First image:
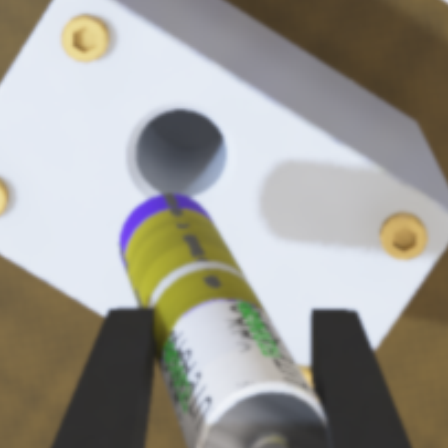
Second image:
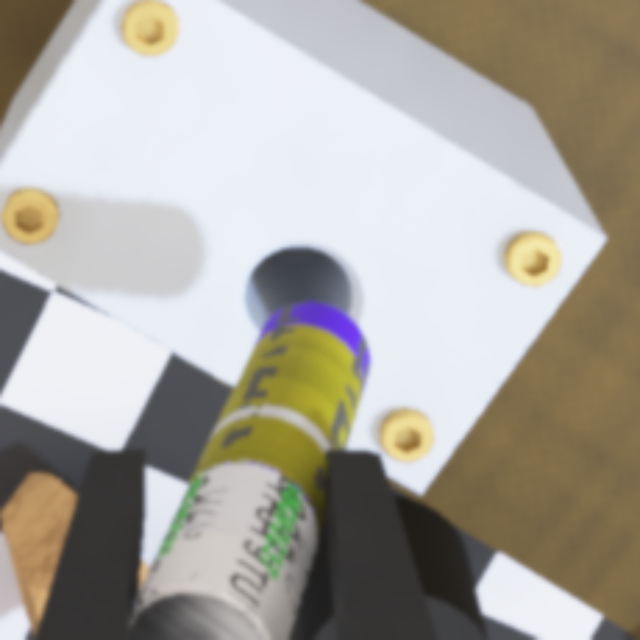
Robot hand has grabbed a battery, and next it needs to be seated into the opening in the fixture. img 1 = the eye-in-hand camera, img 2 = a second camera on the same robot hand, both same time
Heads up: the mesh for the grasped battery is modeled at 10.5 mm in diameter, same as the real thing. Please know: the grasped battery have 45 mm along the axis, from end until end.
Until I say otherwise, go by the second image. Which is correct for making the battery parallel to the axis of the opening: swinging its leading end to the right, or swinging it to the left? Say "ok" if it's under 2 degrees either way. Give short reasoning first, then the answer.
Leading end at x=314, y=354
30 mm back along its center line: x=243, y=539
If it were straight, that would be at x=333, y=543
The difference has a component of 90.0 px to the left
At about 13.74 px/mm, that's 90.0 / 13.74 = 6.6 mm
Its rear end leans asin(6.6 / 30) = 13° that way, so its leading end points to the right
Answer: Left
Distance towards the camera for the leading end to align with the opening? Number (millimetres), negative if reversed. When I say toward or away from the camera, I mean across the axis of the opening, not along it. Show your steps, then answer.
The second image: leading end at x=314, y=354, opening at x=298, y=301
The first image: leading end at x=166, y=239, opening at x=181, y=156
Let g be the gap along the axis, d the offset away from the second image's camera, and s the offset to the right in the second image
s ≈ 1.0 mm
In the second image it looks 4.8 mm out along the axis: 0.42 g + 0.91 d - 0.01 s = 4.8
In the first image it looks 8.8 mm out along the axis: 0.3 g - 0.93 d + 0.22 s = 8.8
Solving: g = 18.5 mm, d = -3.3 mm
Answer: -3.3
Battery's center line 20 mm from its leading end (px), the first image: x=203, y=317
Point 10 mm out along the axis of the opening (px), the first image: x=177, y=183
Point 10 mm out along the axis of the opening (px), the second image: x=302, y=345
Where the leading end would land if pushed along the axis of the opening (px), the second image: x=305, y=270
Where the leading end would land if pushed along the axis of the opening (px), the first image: x=175, y=183
